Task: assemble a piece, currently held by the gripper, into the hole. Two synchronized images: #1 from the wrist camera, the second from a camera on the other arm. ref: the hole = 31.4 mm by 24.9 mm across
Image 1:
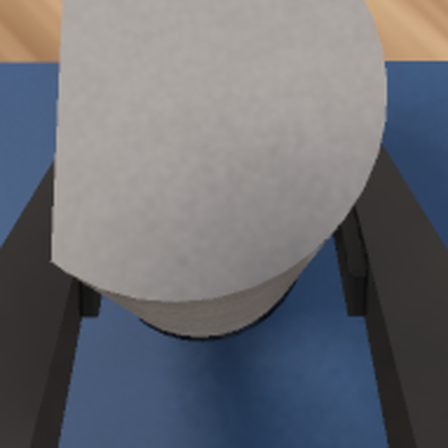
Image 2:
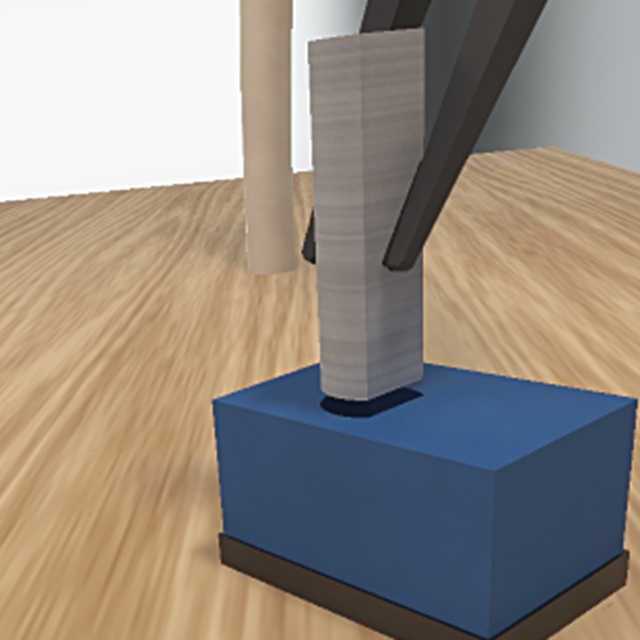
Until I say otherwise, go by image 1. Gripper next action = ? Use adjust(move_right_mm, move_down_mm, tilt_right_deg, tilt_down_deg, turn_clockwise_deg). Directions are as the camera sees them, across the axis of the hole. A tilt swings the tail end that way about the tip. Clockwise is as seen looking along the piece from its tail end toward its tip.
adjust(0.2, 0.1, 0, 0, 0)
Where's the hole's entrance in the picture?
[202, 231]
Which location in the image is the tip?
[200, 227]
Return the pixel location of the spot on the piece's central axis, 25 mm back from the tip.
[197, 205]
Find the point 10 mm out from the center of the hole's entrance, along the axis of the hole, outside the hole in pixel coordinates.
[201, 223]
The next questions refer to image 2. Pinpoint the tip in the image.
[372, 384]
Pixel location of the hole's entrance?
[372, 401]
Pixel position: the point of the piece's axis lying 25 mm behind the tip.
[371, 300]
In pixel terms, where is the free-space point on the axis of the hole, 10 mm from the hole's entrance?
[372, 368]
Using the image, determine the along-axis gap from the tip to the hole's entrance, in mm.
5
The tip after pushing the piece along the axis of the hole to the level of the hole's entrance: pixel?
[372, 401]
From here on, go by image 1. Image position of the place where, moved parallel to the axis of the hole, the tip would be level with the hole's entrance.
[201, 231]
